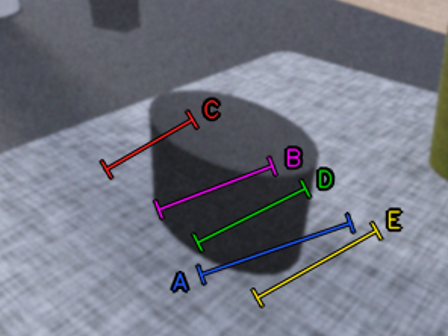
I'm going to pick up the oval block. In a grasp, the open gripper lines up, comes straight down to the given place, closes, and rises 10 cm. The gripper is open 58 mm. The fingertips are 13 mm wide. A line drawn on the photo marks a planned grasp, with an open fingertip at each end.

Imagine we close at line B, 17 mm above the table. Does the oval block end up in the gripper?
Yes
